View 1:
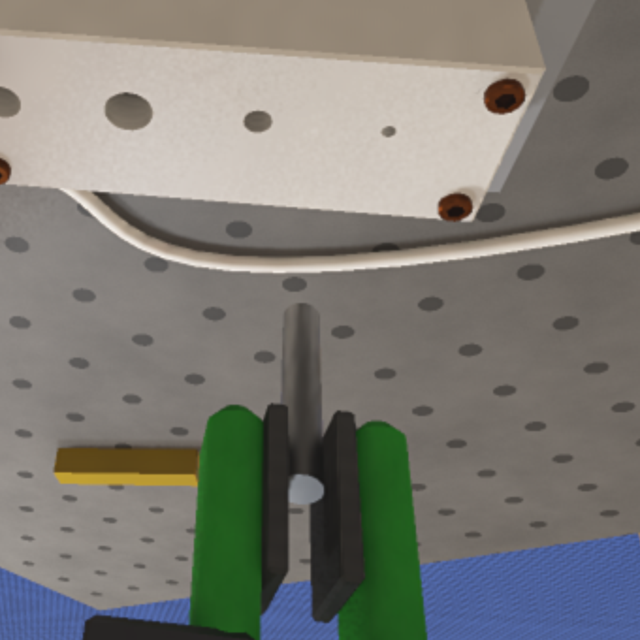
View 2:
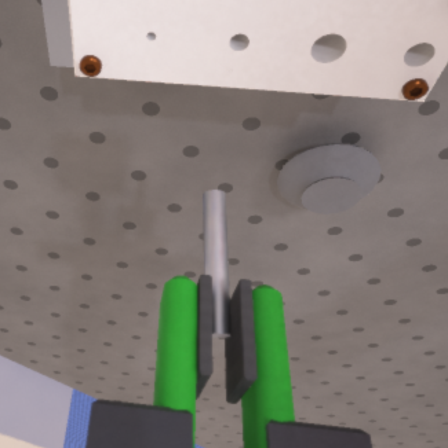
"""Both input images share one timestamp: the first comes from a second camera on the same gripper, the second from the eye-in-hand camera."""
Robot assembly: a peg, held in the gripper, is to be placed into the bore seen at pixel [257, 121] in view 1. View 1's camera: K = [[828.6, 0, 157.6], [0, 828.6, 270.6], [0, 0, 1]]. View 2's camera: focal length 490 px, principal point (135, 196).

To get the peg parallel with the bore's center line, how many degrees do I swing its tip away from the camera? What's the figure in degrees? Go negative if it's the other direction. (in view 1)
-16

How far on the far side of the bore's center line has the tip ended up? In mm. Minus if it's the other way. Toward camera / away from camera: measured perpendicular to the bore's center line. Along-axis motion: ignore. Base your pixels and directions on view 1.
-6.8

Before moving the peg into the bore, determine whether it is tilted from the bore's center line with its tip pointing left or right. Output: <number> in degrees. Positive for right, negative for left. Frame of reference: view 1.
1

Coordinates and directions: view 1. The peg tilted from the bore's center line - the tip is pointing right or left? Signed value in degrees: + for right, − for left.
1
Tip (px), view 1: (301, 316)
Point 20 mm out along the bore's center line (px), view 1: (255, 198)
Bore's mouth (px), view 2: (239, 42)
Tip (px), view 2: (214, 194)
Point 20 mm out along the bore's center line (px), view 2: (242, 87)
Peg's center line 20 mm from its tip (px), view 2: (216, 279)
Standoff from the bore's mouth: 50.3 mm
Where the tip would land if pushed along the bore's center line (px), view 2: (212, 63)
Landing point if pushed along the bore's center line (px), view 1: (297, 92)

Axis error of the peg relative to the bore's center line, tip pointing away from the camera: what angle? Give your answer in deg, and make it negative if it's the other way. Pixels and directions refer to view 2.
-16
